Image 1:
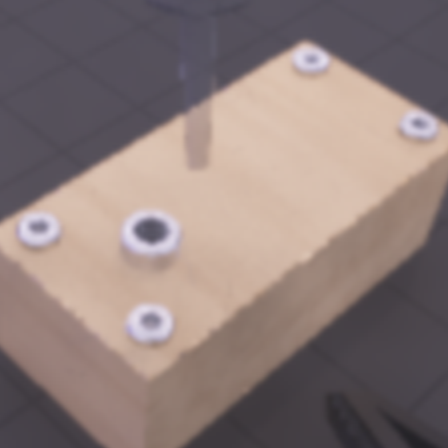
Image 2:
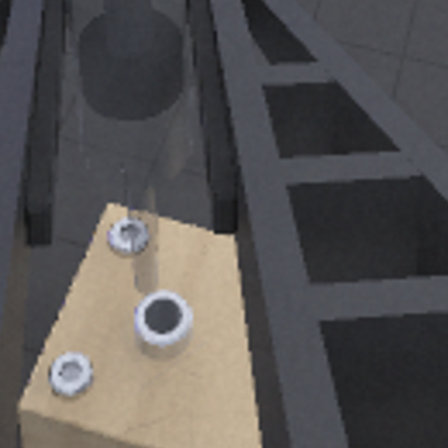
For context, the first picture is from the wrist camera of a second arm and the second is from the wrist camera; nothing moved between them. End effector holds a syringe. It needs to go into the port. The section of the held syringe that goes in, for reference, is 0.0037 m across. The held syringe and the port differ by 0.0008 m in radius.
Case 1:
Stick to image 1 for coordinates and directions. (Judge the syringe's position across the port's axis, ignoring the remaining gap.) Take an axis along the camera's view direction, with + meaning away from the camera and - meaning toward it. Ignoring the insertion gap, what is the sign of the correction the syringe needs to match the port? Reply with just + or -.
+
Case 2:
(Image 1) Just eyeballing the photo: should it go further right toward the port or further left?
It should go further left.
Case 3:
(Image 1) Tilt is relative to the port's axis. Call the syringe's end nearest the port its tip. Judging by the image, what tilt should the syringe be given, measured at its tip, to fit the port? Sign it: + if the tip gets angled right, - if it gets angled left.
-4.5°
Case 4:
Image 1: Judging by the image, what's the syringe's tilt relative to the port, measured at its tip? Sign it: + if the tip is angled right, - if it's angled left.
4.5°
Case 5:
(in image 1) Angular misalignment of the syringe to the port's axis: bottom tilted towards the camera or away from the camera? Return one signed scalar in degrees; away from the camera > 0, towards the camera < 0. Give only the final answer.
-0.1
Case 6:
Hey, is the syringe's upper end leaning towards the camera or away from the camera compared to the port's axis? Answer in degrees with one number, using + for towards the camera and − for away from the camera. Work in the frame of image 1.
-0.1
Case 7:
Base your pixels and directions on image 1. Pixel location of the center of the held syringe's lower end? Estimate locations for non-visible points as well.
(197, 162)
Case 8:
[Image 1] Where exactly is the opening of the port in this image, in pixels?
(151, 230)
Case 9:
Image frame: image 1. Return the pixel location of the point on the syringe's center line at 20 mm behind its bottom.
(198, 21)
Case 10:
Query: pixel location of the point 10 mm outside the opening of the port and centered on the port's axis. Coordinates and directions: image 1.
(155, 177)
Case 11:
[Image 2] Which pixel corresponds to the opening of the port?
(162, 315)
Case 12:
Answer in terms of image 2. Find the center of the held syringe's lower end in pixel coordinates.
(146, 285)
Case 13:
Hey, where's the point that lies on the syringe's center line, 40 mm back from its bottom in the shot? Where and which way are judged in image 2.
(130, 48)
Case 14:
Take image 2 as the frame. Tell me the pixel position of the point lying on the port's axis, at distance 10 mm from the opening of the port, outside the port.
(162, 273)
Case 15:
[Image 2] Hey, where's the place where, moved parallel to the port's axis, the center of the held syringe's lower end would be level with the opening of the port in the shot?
(149, 359)
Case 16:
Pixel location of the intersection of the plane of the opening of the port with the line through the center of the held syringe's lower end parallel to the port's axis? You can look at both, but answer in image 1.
(186, 255)
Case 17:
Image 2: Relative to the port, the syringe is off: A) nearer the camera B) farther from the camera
A
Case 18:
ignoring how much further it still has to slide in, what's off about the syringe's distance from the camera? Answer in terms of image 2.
it's too close
